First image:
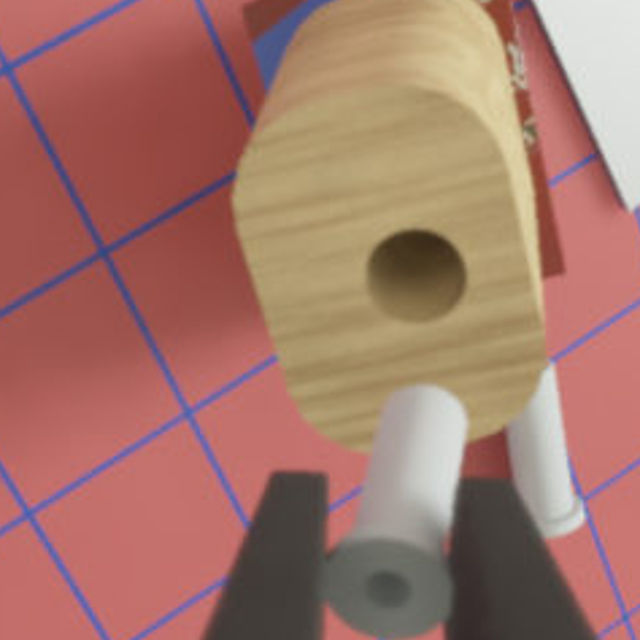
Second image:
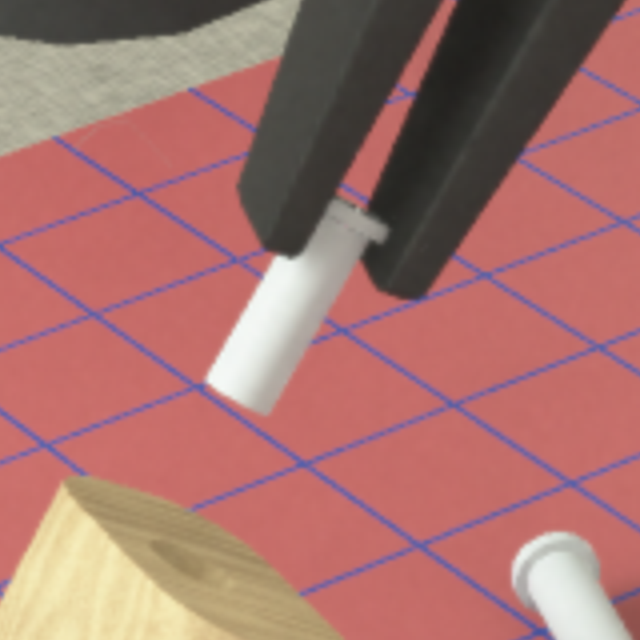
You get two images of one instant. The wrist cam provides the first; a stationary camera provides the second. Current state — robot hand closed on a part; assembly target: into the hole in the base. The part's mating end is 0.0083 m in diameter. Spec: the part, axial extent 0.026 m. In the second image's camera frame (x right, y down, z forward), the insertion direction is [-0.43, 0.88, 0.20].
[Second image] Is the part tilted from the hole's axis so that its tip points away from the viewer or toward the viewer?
Toward
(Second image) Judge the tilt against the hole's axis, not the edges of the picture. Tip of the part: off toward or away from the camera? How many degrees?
Toward, 7°
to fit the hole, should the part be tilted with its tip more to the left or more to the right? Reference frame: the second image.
right
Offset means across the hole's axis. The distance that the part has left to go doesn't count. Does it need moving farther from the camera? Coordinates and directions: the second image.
No.
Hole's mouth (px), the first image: (415, 277)
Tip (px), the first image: (423, 421)
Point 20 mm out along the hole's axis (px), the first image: (408, 359)
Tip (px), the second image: (237, 397)
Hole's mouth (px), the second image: (191, 564)
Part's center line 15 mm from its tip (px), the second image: (301, 285)
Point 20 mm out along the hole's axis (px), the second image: (271, 414)
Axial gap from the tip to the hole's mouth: 18.5 mm
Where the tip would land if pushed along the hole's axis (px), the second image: (164, 534)
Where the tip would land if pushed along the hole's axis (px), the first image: (428, 341)
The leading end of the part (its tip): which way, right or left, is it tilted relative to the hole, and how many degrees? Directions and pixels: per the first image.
Right, 4°
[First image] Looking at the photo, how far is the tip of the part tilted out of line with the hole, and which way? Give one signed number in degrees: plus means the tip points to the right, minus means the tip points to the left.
4°
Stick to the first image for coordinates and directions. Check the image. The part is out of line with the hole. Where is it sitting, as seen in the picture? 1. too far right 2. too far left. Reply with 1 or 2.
1
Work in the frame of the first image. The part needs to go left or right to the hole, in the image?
Left
